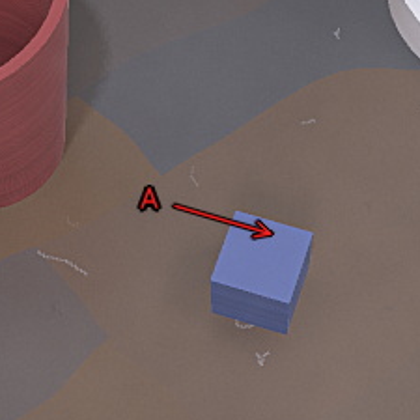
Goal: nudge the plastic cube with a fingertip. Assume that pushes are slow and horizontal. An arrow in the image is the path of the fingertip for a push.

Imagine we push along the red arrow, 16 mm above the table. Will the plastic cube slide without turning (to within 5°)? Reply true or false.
false
